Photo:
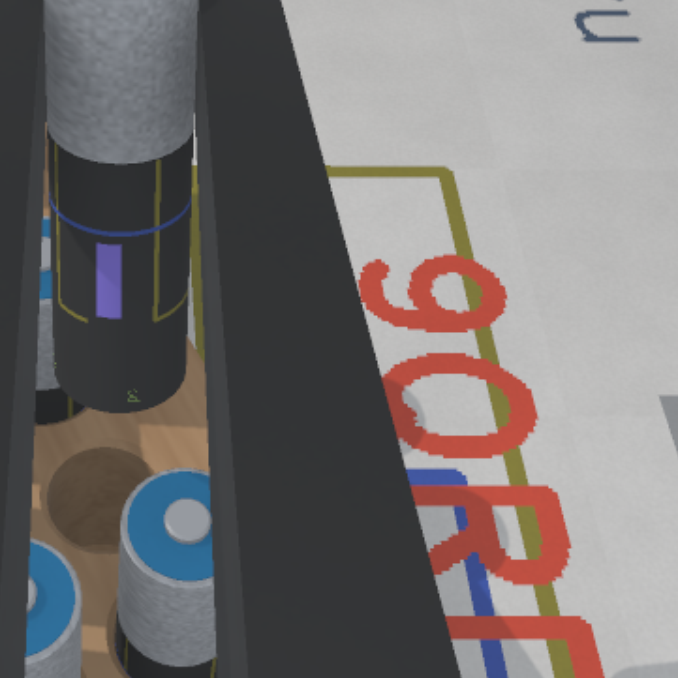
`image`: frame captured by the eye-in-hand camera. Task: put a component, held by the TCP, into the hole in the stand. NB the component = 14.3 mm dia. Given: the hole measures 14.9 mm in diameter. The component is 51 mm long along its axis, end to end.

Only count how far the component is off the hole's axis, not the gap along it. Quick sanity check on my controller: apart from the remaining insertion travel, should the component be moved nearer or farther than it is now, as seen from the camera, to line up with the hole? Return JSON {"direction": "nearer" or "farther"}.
{"direction": "farther"}
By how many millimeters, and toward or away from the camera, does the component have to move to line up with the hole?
6 mm away from the camera.
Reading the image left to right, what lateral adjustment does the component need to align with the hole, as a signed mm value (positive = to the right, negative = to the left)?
-1 mm
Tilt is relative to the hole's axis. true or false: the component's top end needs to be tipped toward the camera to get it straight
true
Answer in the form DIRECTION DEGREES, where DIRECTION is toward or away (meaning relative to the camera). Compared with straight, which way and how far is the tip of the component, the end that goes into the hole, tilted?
toward 11.7
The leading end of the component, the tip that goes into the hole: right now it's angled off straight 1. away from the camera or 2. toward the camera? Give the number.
2
